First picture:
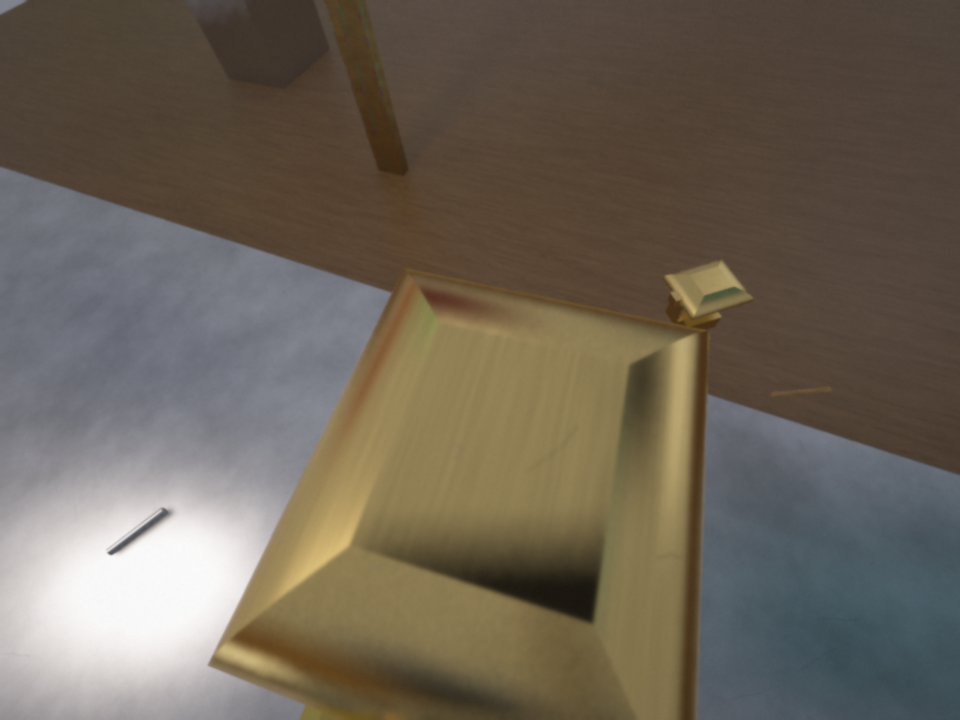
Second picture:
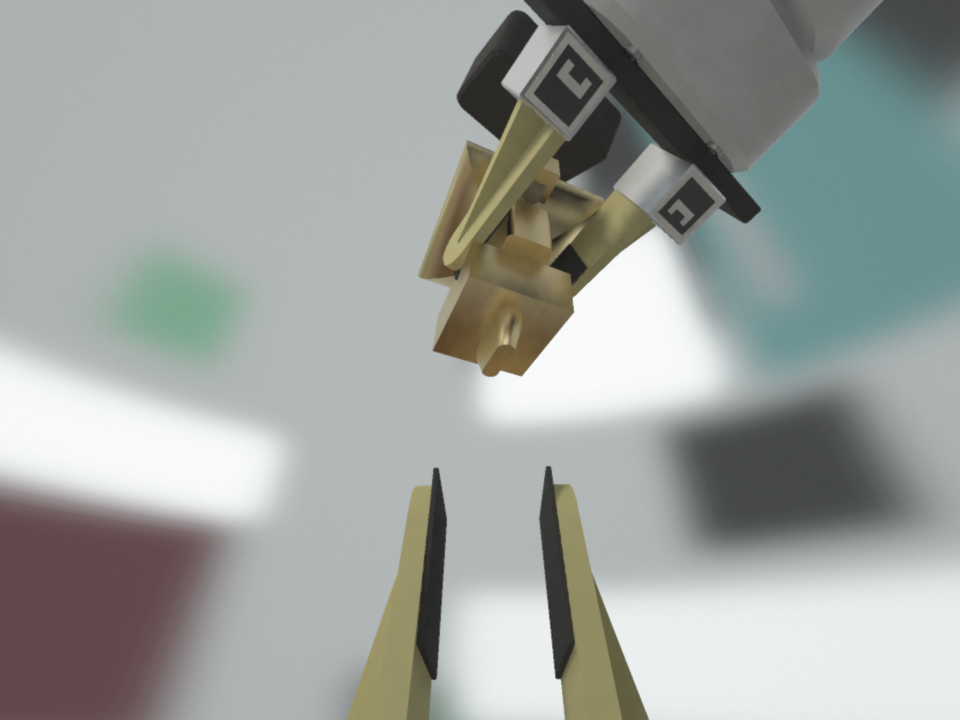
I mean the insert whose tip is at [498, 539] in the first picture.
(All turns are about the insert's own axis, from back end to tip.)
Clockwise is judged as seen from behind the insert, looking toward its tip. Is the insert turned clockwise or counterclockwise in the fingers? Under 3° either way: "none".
clockwise

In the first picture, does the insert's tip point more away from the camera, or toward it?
away

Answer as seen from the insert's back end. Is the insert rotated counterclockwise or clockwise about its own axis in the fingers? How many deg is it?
16.4° clockwise
